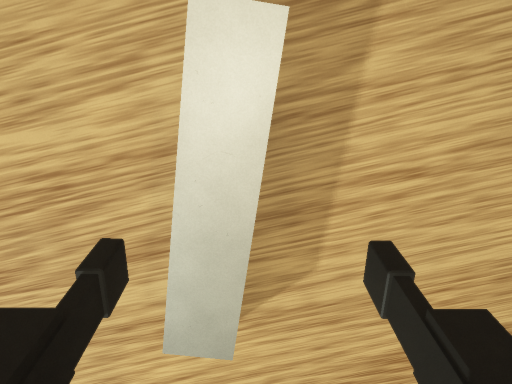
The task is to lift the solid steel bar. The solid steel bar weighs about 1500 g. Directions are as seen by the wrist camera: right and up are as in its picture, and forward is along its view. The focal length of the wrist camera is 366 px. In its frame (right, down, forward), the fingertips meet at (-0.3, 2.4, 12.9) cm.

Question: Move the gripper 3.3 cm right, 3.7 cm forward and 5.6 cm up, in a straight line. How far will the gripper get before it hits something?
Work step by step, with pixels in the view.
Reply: Path of the gripper's tip: (247, 261) to (320, 123)
Height above the table: 7.0 cm to 1.6 cm
After 5.7 cm, a finger hits the solid steel bar at (206, 130).
Answer: About 5.7 cm
